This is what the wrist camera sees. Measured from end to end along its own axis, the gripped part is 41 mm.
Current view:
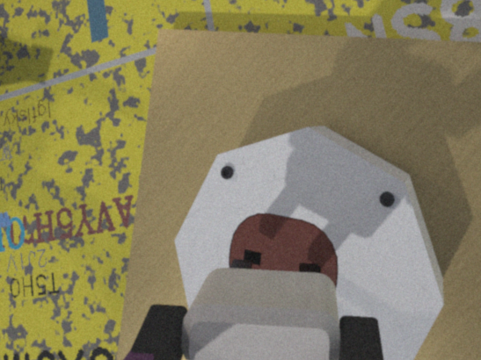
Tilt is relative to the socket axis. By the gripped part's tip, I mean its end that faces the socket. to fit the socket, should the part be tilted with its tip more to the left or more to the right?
right

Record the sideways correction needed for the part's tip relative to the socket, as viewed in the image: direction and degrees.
Right, 17°

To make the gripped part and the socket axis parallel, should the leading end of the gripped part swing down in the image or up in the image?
down

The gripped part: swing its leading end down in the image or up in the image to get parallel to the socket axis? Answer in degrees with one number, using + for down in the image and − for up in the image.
5

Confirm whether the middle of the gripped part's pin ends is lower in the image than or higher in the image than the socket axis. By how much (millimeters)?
higher, 1 mm

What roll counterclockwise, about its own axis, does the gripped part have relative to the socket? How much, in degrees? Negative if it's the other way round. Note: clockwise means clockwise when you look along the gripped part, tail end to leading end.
3

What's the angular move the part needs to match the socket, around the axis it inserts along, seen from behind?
3 degrees clockwise

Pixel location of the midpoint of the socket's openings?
(281, 264)

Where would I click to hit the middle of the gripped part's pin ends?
(275, 266)

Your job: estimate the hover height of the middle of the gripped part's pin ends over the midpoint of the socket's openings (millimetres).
6 mm

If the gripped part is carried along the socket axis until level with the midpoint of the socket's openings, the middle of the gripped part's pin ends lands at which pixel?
(281, 261)

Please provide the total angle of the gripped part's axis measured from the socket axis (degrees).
17 deg
